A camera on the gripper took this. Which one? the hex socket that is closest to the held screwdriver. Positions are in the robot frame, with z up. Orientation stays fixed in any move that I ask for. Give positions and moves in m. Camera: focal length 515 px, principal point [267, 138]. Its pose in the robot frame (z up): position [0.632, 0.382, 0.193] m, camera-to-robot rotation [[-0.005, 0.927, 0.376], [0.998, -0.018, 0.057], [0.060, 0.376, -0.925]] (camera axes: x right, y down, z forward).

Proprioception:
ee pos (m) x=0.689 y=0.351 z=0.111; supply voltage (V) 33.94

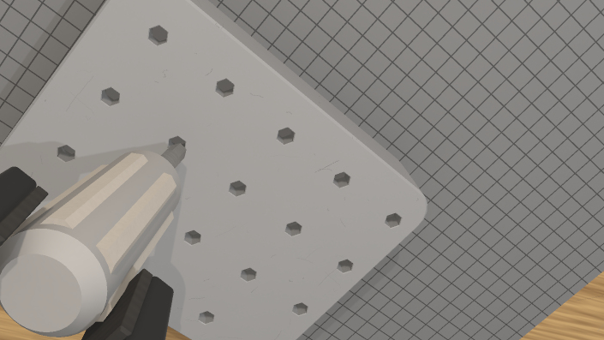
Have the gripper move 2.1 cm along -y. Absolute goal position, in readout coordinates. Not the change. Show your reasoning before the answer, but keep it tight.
Now at x=0.689 y=0.351 z=0.111
Move by x=0.000 y=-0.021 z=0.000
x: 0.689 + 0.000 = 0.689
y: 0.351 - 0.021 = 0.330
z: 0.111 + 0.000 = 0.111
Answer: x=0.689 y=0.330 z=0.111
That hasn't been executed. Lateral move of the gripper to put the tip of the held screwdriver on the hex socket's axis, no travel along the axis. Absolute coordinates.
x=0.690 y=0.350 z=0.111
